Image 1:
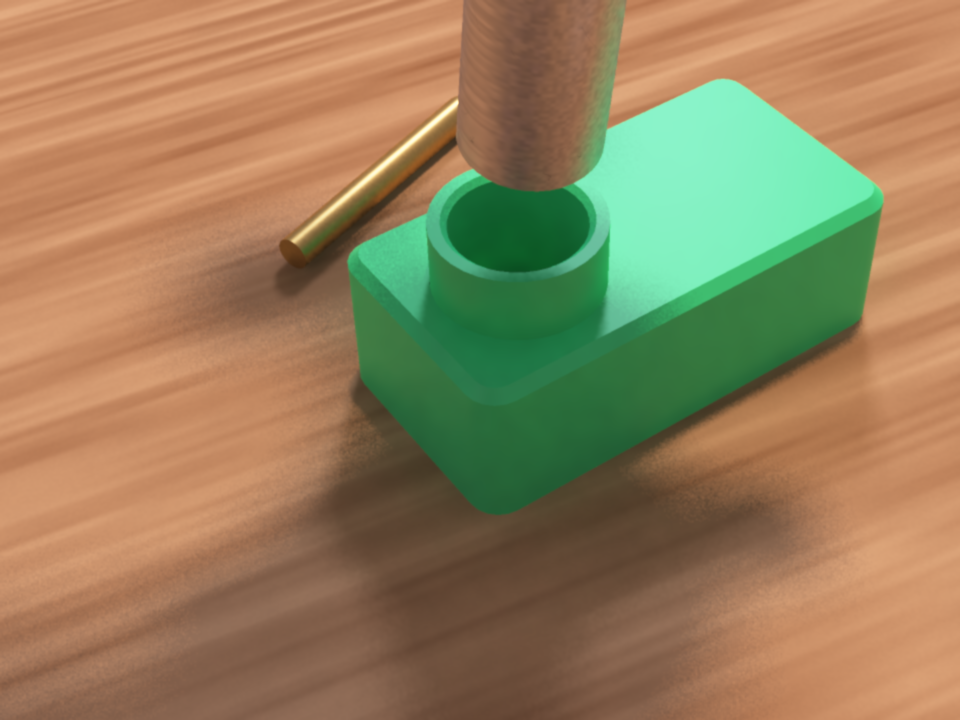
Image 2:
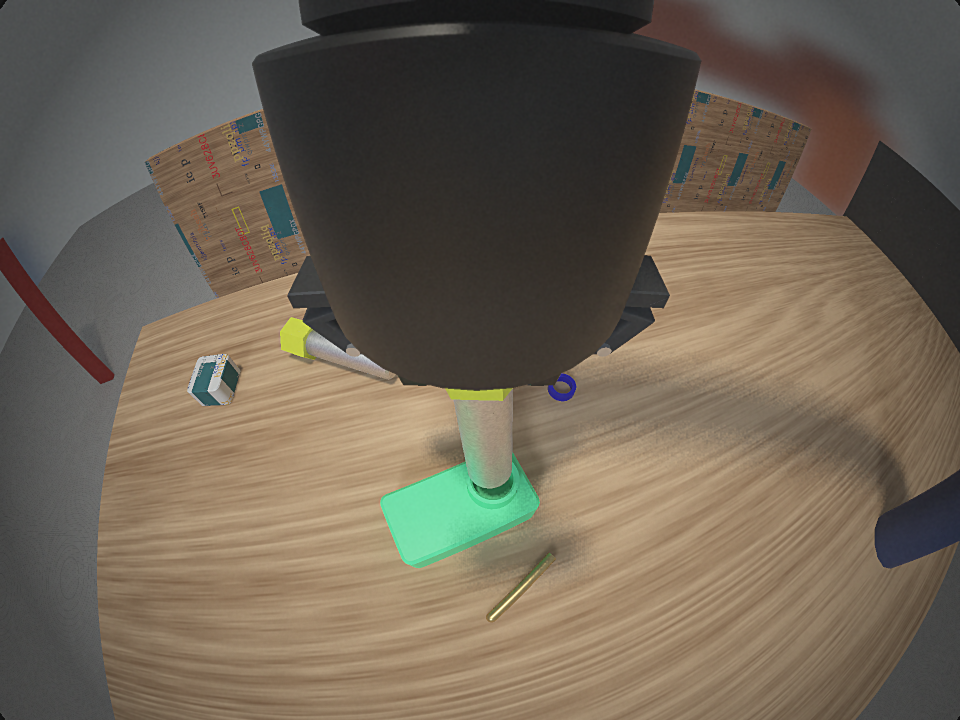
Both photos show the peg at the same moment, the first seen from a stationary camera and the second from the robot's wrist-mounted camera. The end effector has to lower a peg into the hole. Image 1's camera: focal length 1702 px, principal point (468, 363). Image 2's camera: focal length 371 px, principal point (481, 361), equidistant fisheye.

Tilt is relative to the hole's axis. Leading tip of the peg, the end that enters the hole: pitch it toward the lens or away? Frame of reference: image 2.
Away
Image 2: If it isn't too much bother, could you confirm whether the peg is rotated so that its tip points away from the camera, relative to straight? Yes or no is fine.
No
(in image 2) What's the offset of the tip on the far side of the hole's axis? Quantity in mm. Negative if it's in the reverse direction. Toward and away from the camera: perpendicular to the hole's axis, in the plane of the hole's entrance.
-0.2
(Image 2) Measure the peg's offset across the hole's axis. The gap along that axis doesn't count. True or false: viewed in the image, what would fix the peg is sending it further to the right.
True
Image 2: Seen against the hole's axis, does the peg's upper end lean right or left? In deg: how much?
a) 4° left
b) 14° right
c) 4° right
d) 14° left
a
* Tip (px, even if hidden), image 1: (529, 145)
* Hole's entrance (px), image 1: (517, 219)
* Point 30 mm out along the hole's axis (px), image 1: (515, 69)
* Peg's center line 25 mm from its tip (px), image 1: (542, 24)
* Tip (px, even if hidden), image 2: (489, 469)
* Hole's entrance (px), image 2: (492, 478)
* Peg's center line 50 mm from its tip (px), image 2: (484, 416)
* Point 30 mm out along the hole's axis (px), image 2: (494, 460)
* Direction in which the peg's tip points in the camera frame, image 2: [0.06, 0.69, 0.72]
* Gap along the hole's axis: 15.0 mm
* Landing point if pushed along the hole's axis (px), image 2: (489, 478)
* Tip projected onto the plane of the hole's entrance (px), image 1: (530, 217)
